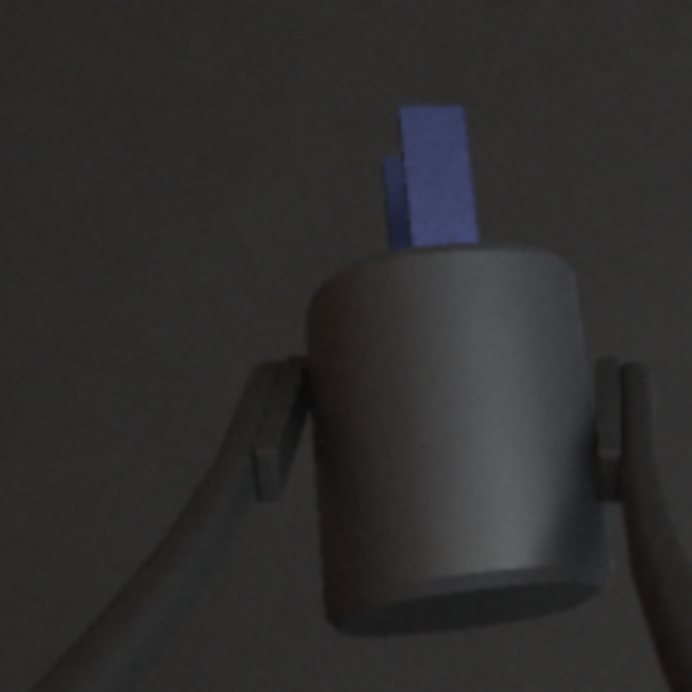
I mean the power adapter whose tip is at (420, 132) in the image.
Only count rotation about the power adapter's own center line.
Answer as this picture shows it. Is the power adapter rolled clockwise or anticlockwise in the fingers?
clockwise

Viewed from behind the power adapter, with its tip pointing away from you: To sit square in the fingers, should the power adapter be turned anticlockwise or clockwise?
anticlockwise

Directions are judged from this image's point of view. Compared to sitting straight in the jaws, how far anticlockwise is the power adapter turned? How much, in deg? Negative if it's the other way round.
-14
